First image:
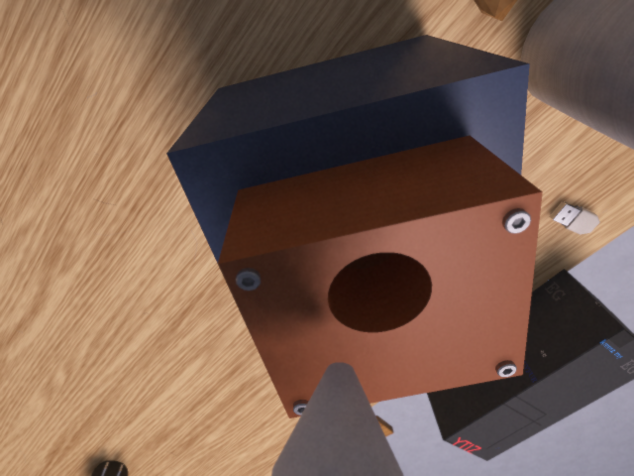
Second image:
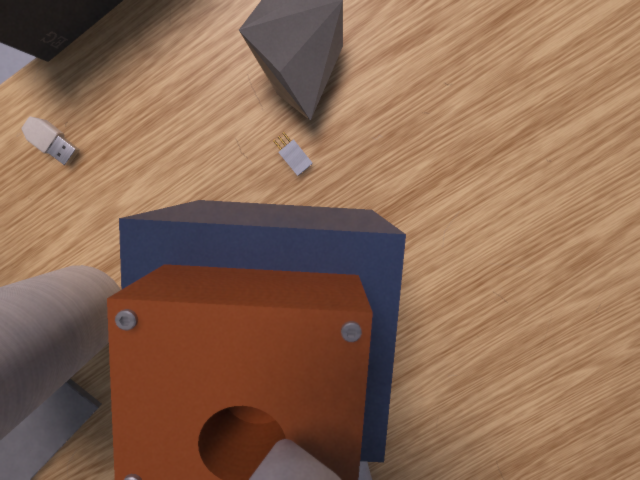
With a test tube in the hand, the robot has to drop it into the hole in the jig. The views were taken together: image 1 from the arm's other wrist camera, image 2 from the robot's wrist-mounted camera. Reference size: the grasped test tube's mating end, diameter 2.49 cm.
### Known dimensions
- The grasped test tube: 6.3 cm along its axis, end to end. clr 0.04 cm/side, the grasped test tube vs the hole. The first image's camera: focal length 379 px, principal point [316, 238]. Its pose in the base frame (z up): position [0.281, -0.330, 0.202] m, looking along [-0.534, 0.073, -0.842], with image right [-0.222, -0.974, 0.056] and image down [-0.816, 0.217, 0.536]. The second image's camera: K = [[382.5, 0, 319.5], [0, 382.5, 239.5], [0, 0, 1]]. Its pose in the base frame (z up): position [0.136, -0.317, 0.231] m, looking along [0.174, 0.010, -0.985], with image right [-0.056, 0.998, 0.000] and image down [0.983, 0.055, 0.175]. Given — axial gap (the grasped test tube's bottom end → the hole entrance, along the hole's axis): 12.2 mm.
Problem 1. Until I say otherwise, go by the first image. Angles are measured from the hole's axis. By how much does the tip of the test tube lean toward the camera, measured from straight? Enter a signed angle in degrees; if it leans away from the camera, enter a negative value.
6°
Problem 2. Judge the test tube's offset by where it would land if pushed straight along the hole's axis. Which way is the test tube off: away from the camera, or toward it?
away
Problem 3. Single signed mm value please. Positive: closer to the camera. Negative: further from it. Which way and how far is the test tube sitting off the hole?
-9.2
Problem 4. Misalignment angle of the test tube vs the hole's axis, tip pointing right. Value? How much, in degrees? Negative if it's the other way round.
9
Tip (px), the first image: [340, 369]
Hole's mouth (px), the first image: [379, 295]
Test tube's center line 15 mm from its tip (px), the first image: [338, 436]
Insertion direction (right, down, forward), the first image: [-0.06, -0.54, 0.84]
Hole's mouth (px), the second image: [242, 446]
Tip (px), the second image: [284, 450]
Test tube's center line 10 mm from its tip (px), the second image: [287, 477]
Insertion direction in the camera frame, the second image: [0.00, -0.17, 0.98]
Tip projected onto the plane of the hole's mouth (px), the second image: [288, 420]
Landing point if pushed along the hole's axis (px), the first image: [335, 331]
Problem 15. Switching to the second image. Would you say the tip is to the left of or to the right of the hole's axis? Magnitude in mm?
Right, 11.5 mm
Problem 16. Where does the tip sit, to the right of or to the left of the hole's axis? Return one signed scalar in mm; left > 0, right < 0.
-11.5
